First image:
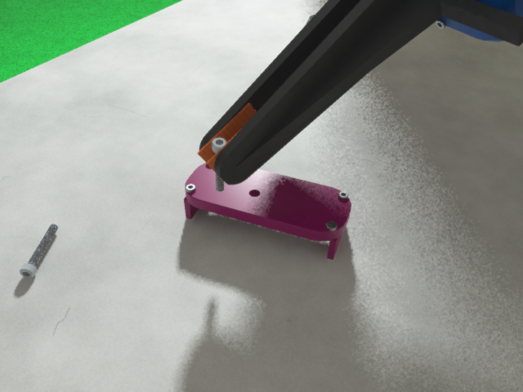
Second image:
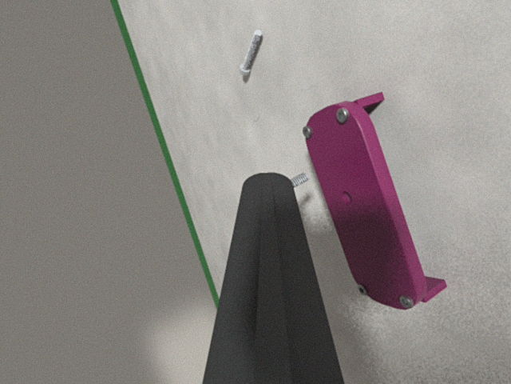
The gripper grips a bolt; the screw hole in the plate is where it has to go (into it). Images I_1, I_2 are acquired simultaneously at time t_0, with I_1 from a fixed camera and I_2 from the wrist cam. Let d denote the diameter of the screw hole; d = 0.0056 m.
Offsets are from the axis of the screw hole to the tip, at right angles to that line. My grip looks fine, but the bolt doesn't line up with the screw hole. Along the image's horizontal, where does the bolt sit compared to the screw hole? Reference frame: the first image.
To the left of it.
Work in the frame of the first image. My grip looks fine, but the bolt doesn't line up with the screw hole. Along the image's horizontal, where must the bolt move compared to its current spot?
To the right of it.
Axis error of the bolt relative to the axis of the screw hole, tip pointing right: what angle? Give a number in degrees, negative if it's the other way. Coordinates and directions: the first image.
-2.1
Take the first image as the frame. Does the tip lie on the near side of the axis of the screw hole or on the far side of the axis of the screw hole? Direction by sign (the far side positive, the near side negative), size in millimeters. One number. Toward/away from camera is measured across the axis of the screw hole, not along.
-4.7
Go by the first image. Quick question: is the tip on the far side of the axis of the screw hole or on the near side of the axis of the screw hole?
near side
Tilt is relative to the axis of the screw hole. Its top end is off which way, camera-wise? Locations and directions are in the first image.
Toward the camera.
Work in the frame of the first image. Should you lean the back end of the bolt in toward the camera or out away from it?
away
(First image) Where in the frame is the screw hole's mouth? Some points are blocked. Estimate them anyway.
(254, 193)
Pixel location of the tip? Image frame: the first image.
(220, 188)
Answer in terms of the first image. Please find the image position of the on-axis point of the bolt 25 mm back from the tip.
(219, 150)
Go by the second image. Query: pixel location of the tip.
(306, 176)
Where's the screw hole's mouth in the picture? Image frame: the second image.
(346, 198)
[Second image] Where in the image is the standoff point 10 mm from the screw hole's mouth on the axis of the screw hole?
(327, 207)
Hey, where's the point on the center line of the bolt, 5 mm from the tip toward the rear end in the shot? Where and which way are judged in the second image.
(295, 181)
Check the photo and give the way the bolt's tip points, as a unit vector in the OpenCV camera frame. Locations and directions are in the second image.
[0.86, -0.44, 0.25]
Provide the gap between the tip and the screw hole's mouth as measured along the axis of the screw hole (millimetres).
7.2 mm
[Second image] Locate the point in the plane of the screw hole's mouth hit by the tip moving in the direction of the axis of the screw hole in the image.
(319, 170)
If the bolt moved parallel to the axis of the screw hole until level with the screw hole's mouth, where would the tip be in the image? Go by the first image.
(220, 200)
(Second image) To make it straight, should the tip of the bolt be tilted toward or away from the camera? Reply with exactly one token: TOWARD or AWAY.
AWAY
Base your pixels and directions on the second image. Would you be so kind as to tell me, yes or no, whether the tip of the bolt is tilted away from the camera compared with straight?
No
